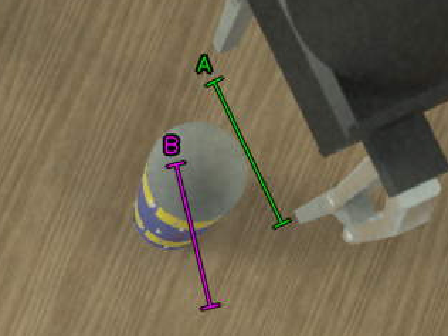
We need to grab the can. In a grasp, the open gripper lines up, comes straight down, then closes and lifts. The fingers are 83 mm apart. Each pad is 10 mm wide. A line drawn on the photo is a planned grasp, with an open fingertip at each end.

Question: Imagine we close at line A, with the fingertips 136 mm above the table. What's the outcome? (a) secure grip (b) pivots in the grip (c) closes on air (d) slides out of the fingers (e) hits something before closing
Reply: c
